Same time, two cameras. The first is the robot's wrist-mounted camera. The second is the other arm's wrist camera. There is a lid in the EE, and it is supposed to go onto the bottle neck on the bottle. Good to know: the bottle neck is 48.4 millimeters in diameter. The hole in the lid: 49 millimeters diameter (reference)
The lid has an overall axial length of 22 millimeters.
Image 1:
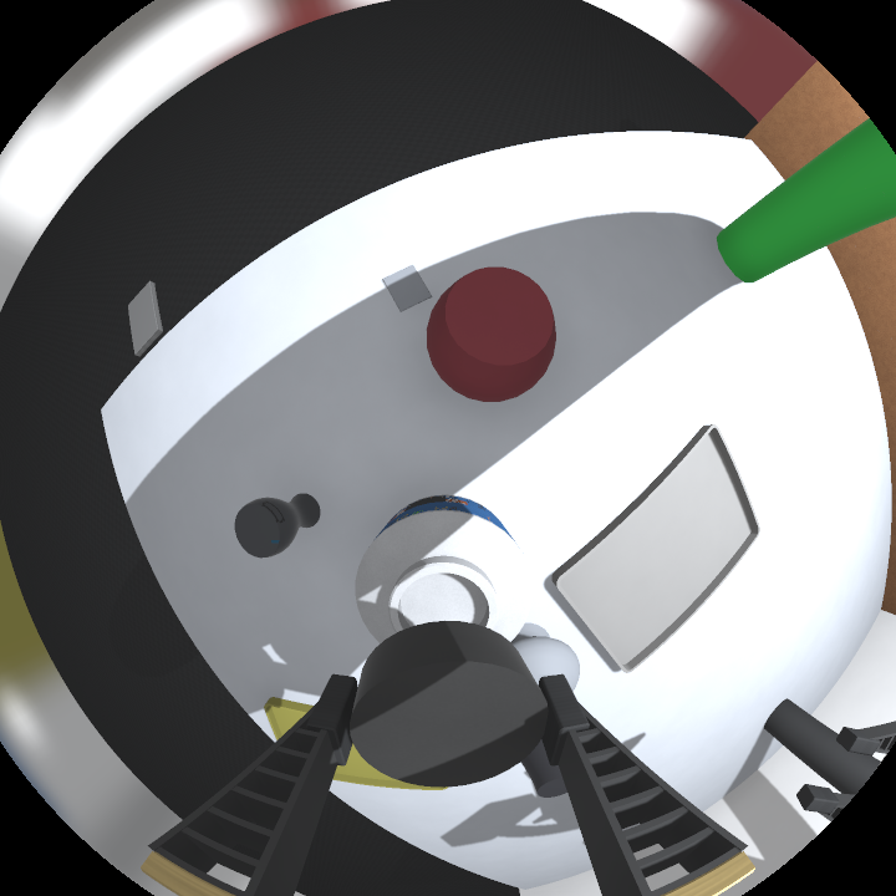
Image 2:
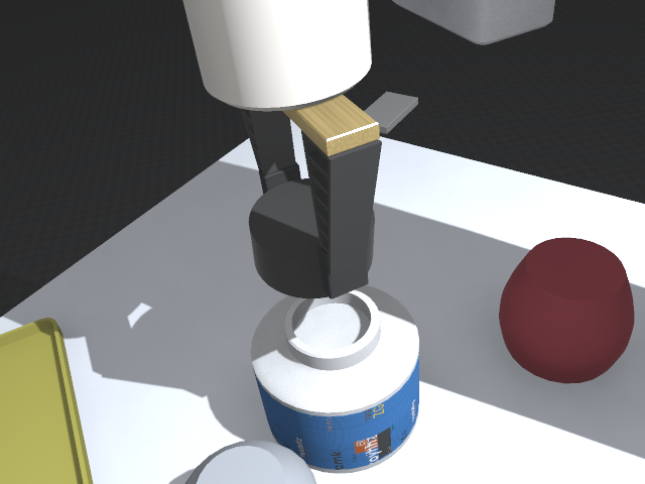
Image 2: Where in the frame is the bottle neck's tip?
[331, 318]

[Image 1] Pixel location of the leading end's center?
[444, 689]

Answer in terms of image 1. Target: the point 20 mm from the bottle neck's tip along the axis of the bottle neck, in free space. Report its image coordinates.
[442, 638]

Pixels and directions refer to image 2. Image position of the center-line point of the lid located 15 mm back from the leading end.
[312, 229]

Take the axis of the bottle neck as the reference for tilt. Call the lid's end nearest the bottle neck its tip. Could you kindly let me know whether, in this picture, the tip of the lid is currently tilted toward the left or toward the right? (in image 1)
The tip is tilted toward the left.

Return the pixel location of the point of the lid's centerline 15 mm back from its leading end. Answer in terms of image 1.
[448, 719]

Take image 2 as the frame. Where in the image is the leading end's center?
[313, 254]

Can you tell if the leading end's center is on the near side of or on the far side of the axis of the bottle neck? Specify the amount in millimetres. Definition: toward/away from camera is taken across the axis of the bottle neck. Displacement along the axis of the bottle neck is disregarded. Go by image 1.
far side, 4.6 mm

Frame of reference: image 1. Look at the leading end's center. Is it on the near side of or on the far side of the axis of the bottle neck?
far side

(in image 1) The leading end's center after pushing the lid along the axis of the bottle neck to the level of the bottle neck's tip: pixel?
[445, 623]

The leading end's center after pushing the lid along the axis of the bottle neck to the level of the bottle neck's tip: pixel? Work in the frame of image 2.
[323, 323]

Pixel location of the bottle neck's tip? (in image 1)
[443, 614]

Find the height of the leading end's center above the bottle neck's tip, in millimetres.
45.5 mm

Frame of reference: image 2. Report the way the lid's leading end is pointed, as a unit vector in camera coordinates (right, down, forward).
[0.02, 0.72, 0.69]

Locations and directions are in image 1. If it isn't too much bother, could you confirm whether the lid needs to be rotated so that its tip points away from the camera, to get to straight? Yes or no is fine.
No

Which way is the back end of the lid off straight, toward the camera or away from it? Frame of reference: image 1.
Toward the camera, by 2°.

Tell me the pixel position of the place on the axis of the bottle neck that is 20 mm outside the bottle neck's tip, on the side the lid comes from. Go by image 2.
[327, 290]

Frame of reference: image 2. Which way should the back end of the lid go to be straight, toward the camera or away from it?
Away from the camera, by 4°.

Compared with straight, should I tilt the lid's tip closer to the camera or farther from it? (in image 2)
Closer to the camera.

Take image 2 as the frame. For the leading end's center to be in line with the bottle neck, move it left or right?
right

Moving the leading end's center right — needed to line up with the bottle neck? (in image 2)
yes
